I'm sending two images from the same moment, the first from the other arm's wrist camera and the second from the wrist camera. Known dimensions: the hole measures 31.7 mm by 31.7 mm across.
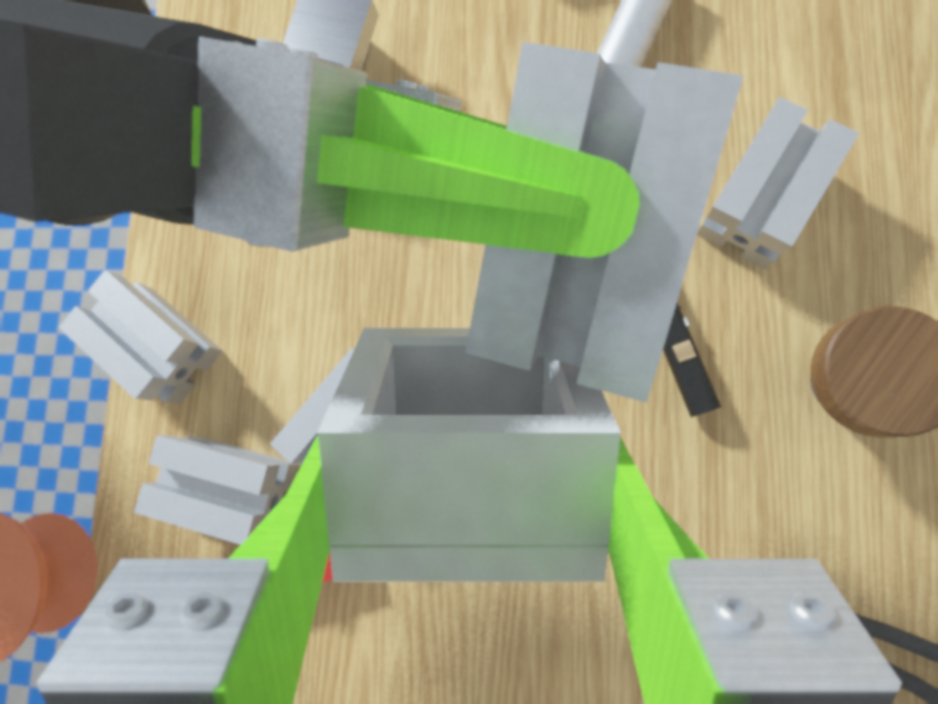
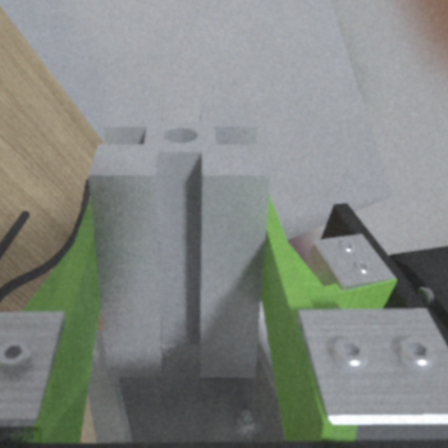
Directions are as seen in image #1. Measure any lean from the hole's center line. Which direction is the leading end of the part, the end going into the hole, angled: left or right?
left

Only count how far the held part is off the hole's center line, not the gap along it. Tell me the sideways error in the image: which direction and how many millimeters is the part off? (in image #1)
Right, 18 mm

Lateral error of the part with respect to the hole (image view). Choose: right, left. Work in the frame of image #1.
Right

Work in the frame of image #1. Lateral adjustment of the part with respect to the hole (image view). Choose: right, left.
Left

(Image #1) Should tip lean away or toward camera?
away

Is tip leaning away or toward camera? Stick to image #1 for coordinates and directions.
toward
